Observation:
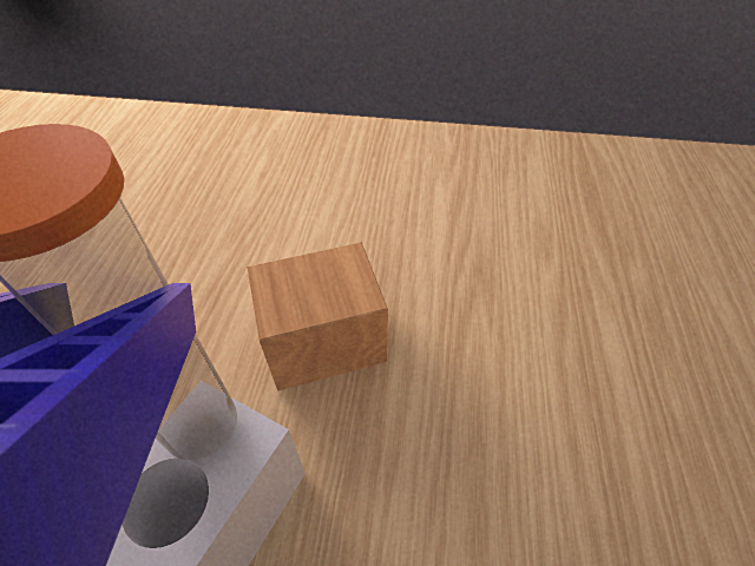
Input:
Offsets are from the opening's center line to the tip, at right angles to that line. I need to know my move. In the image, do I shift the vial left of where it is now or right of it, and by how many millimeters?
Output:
Left of it, 6.4 mm

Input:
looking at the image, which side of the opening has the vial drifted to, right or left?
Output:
right

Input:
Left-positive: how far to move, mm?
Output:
6.4 mm

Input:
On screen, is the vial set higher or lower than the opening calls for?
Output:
higher

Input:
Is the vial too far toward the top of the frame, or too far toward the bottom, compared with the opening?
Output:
Too far toward the top

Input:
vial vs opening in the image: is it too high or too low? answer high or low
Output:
high
